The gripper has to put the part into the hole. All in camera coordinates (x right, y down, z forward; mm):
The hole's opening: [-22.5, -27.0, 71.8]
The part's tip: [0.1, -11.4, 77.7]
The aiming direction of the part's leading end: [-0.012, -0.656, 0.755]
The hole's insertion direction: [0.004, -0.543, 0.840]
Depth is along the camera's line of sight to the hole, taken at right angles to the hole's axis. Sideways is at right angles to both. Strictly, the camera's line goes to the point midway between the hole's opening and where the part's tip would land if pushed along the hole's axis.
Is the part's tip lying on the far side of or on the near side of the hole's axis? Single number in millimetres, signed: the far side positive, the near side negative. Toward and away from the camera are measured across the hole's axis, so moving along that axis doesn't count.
5.1

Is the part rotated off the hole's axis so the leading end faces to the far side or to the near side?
Near side

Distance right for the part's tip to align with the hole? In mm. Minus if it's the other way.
-27.4

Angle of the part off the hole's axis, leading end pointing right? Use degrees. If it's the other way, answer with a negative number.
-4
